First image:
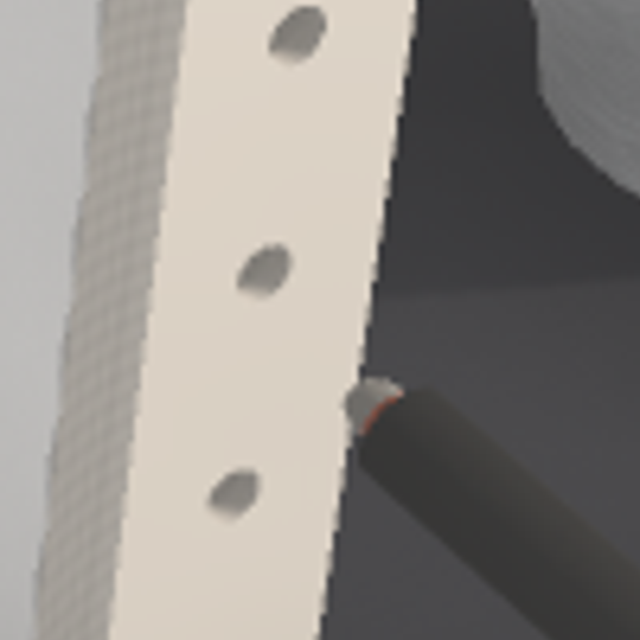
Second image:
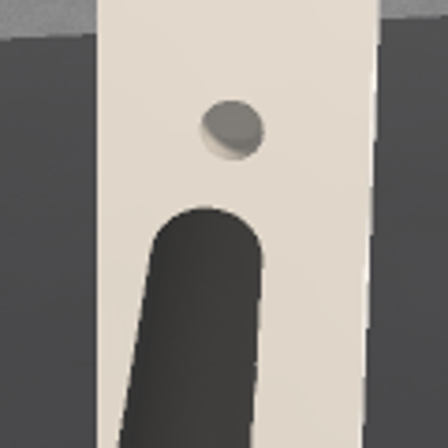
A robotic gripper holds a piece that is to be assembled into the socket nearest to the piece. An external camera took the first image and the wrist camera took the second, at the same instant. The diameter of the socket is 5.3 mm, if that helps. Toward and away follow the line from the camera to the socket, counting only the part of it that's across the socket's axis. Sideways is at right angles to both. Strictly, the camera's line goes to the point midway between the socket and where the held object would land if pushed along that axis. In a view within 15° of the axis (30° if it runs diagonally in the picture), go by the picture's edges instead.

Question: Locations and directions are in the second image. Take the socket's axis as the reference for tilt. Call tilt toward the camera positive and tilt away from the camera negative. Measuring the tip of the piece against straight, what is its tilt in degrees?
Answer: +5.2°

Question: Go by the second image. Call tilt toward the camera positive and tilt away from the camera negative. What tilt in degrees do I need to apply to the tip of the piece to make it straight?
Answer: -5.2°

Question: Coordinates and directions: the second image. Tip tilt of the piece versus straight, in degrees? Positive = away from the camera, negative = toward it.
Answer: -5.2°

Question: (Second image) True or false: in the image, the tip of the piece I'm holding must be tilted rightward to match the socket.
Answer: True

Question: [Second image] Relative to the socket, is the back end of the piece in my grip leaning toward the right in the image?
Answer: Yes

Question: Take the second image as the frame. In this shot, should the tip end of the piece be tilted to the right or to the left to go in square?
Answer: It should be tilted to the right.

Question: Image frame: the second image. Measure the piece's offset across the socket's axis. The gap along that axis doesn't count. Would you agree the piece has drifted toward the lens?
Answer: No

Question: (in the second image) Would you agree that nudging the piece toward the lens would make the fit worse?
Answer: No

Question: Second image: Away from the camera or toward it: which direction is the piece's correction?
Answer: Toward the camera.
